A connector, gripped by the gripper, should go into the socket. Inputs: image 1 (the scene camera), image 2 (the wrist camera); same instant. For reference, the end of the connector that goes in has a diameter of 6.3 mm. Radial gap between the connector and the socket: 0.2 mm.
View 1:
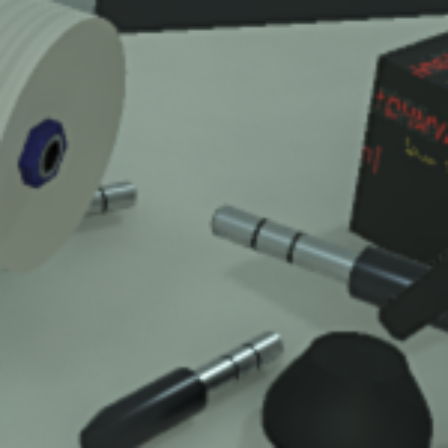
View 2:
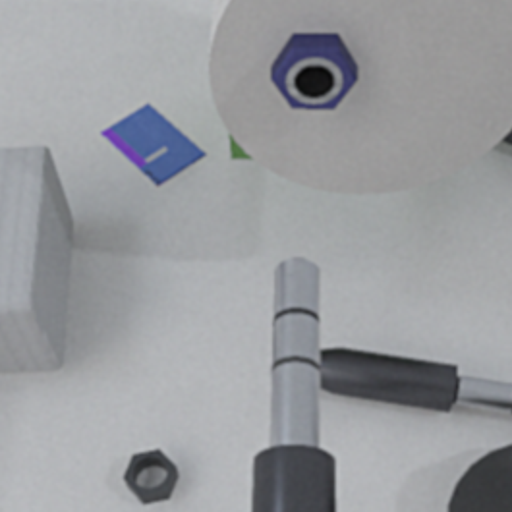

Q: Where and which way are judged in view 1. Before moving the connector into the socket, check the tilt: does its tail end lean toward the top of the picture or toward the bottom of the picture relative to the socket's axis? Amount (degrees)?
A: 0°
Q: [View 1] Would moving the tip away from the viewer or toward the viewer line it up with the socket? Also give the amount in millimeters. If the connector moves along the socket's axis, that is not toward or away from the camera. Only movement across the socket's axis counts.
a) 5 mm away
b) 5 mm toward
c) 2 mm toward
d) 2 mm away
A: d
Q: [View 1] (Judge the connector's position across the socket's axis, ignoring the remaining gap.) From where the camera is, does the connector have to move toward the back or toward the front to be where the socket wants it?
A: back
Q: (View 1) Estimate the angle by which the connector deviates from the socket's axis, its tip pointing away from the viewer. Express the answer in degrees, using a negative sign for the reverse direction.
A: 0
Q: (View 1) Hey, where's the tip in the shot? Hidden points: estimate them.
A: [216, 218]
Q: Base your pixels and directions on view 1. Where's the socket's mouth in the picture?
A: [51, 156]
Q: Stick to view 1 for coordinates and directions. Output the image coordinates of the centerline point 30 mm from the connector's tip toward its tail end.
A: [361, 271]
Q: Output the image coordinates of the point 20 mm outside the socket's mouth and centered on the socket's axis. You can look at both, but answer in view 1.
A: [140, 189]
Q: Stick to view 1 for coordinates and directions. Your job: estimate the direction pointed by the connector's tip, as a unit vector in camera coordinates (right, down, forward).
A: [-0.79, -0.30, 0.53]
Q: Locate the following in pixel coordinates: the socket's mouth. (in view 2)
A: [314, 81]
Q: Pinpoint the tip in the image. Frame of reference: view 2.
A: [297, 267]
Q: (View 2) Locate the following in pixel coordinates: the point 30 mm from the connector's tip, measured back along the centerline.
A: [294, 462]
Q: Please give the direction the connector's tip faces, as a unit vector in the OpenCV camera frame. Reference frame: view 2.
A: [0.03, -0.90, 0.44]
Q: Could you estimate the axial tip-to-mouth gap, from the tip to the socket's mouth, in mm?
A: 37 mm
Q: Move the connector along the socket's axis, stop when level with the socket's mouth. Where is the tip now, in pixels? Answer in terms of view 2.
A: [300, 76]
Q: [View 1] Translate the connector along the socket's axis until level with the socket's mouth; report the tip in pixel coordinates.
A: [45, 156]
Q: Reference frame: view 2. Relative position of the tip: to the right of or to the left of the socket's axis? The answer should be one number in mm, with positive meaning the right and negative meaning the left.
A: -2
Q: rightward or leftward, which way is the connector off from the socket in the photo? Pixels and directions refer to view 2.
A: leftward
